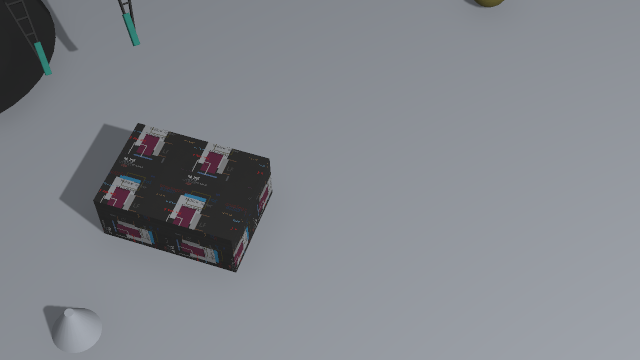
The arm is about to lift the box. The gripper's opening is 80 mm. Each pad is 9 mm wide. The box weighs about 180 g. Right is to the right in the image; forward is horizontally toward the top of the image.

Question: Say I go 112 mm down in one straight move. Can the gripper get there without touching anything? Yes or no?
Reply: No
